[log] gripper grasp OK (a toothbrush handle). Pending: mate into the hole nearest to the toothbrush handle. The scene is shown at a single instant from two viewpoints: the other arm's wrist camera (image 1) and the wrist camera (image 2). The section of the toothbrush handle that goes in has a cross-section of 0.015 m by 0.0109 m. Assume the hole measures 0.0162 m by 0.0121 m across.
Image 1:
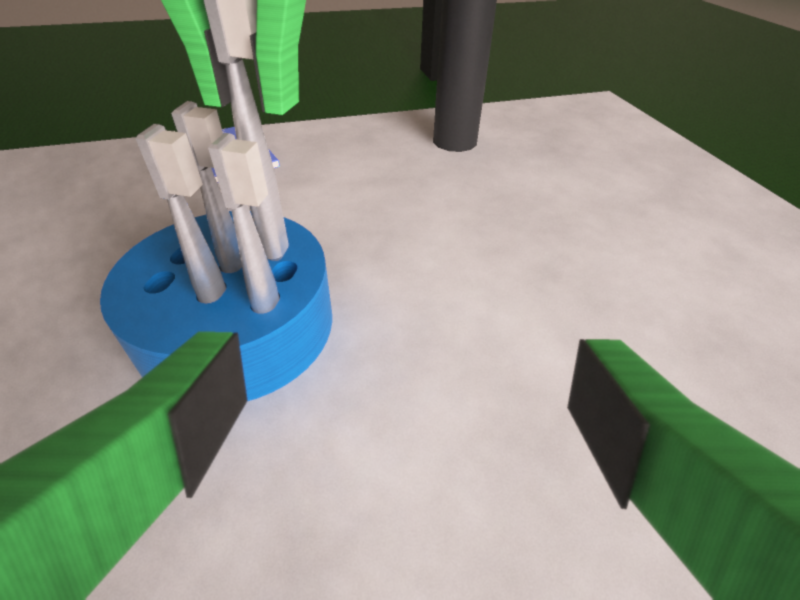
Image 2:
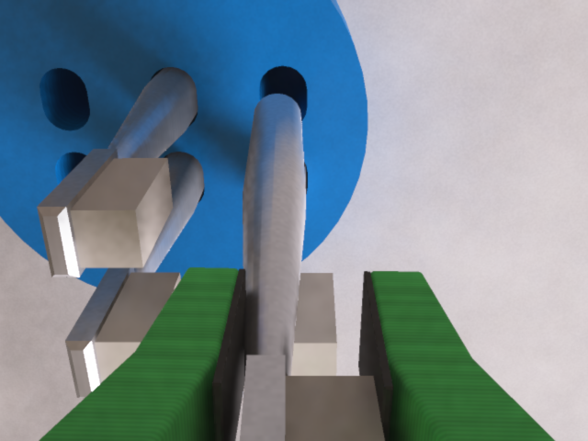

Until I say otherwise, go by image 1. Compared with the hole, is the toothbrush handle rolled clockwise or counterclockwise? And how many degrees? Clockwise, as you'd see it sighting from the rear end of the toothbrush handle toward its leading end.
Clockwise, 1.3°
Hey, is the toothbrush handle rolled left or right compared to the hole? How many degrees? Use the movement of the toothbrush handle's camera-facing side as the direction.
Left, 1.3°
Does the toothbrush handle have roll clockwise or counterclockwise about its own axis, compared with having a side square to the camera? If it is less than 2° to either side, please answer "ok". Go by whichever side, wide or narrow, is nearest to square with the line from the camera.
Clockwise
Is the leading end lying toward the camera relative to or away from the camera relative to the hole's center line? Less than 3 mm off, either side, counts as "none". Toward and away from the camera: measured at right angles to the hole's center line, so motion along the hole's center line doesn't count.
none
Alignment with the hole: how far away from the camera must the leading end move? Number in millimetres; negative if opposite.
+1.3
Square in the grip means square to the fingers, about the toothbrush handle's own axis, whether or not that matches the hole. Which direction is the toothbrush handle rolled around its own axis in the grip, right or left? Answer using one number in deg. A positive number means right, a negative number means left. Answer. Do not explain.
0.0
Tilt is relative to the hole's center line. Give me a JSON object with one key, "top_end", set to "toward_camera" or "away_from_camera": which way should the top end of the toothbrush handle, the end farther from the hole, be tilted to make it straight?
{"top_end": "away_from_camera"}
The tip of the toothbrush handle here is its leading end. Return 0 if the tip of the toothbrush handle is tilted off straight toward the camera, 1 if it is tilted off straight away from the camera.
1
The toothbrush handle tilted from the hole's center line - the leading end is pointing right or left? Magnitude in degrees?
Left, 0.2°
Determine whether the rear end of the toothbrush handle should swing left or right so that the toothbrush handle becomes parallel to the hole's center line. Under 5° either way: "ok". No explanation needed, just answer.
ok
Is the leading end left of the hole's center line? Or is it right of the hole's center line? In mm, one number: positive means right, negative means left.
-1.7
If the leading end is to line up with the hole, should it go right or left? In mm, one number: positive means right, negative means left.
+1.7
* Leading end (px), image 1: (276, 254)
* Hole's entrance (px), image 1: (283, 271)
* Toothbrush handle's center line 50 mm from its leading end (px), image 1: (256, 162)
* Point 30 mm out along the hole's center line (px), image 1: (273, 221)
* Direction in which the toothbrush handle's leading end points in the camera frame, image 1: [-0.04, 0.67, 0.75]
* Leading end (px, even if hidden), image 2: (277, 119)
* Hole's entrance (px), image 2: (283, 98)
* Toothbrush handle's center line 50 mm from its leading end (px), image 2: (273, 220)
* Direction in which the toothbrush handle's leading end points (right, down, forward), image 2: [-0.01, -0.47, 0.88]
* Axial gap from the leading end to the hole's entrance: 12.1 mm
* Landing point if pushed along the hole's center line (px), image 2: (280, 106)
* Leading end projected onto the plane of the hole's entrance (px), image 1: (280, 273)
